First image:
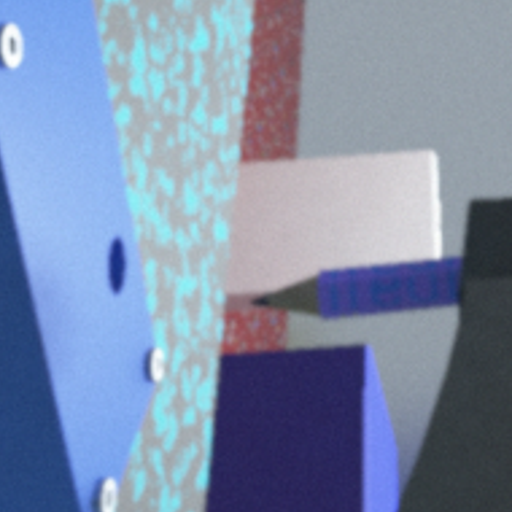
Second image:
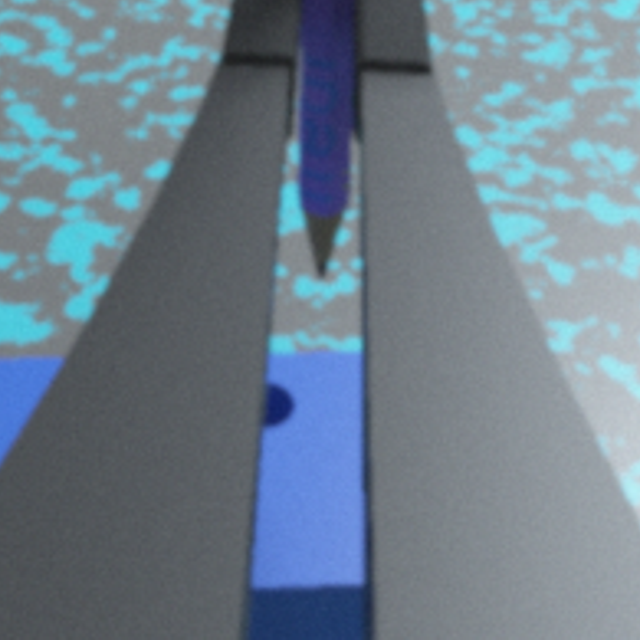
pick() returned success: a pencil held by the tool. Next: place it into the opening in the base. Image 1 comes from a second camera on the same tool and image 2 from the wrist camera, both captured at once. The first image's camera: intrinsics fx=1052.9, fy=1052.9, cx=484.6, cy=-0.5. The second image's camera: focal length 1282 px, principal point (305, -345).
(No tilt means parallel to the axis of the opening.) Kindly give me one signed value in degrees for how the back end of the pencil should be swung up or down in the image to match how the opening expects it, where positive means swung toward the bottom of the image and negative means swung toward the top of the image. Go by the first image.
+2°

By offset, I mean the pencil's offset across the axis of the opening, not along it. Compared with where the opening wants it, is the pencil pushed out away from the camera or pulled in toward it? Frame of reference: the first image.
Pushed out

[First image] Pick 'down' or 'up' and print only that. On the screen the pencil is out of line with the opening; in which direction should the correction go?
up
